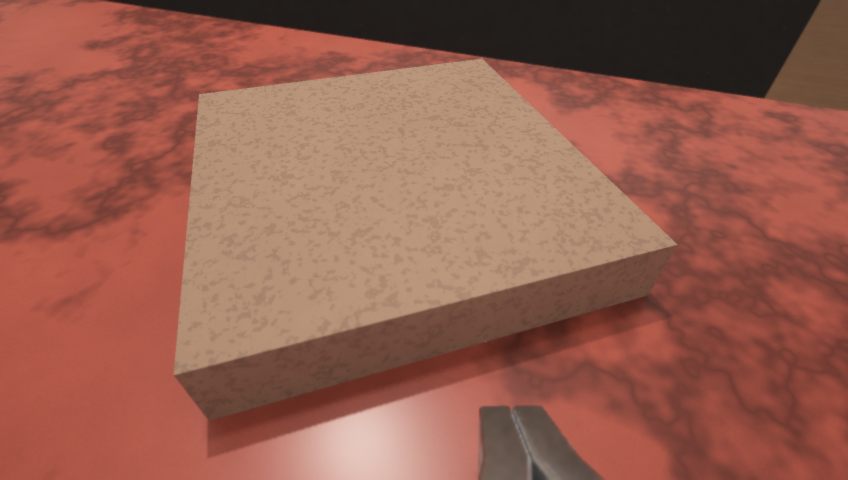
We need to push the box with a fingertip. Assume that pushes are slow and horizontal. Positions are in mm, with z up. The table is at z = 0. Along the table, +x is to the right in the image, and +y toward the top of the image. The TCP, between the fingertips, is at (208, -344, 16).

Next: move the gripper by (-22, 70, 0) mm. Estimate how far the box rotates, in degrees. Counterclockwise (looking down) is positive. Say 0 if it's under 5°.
0
